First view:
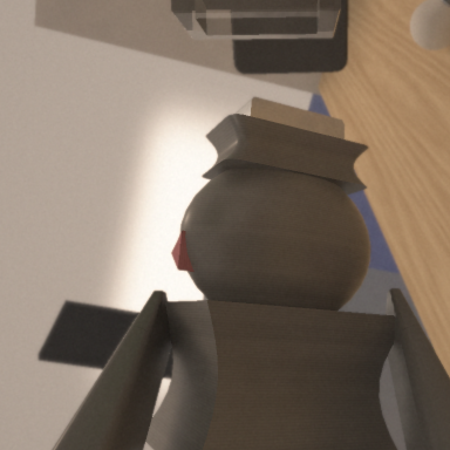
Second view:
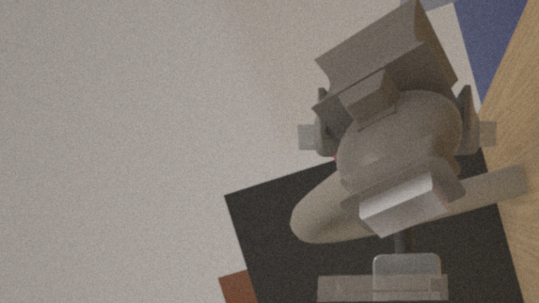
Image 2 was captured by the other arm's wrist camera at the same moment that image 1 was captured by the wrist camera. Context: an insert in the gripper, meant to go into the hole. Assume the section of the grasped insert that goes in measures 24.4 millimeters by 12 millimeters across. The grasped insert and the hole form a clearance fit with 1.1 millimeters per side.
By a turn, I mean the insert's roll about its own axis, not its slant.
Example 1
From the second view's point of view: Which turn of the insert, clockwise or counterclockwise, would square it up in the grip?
Clockwise
